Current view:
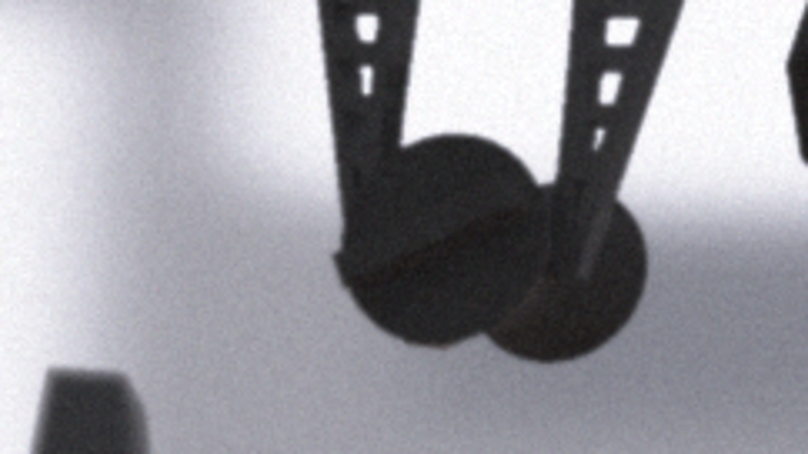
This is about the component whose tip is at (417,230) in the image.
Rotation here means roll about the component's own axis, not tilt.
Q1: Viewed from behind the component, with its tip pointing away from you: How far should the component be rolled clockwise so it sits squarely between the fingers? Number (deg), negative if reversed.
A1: -28

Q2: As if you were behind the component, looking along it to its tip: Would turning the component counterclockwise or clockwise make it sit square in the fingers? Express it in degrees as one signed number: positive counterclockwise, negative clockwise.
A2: 28

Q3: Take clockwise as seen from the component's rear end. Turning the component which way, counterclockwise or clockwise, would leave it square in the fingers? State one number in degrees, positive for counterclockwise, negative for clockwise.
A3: 28

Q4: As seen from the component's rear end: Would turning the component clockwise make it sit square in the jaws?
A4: No
